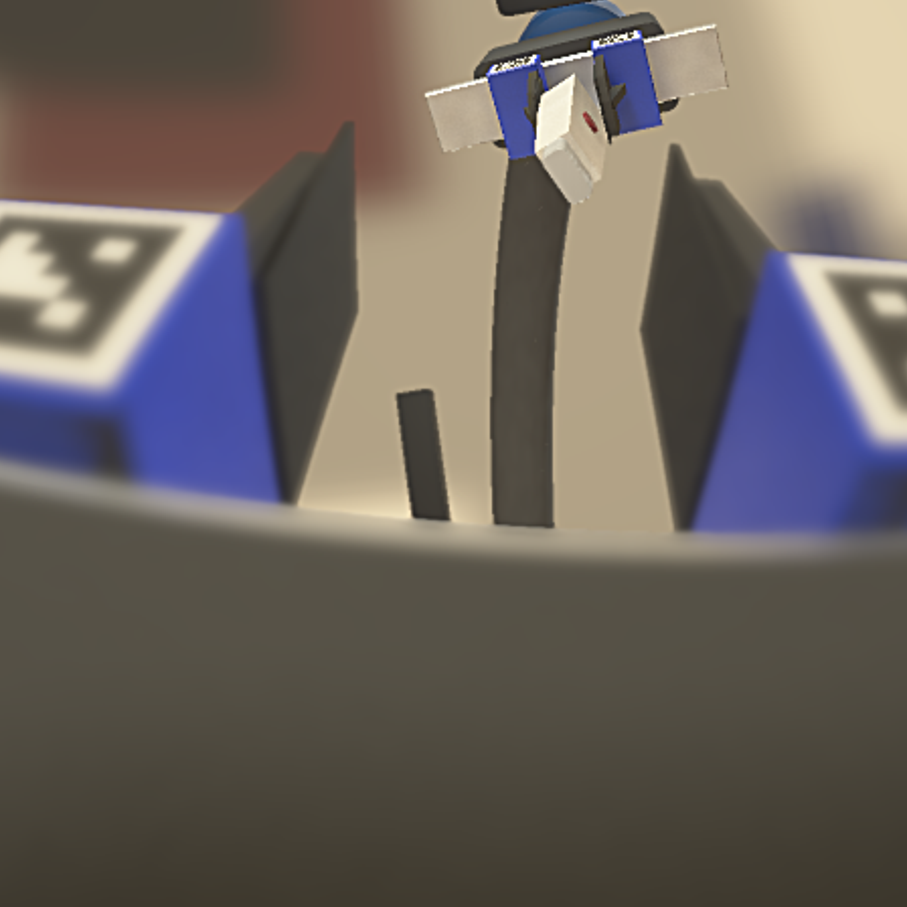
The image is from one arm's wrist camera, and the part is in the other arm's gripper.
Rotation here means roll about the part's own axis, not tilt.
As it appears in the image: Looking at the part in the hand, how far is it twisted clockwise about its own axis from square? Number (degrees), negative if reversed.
-20
